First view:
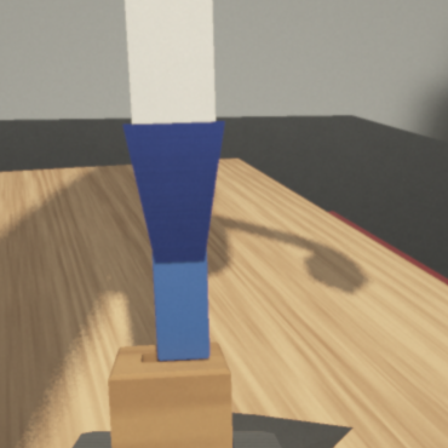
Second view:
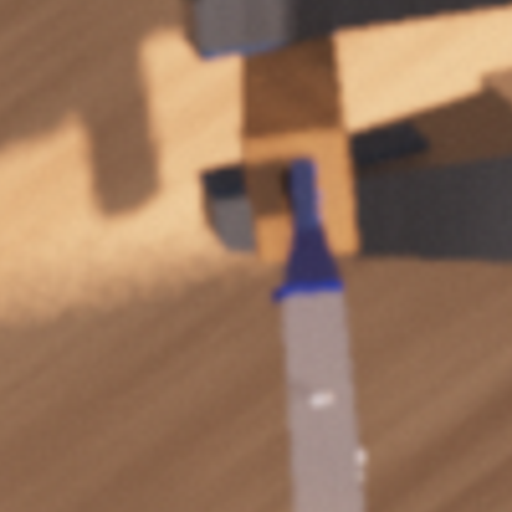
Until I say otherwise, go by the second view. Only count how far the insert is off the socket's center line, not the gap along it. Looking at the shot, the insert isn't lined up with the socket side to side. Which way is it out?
Right
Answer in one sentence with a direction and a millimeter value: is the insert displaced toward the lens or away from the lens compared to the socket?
It is displaced 1.6 mm toward the lens.
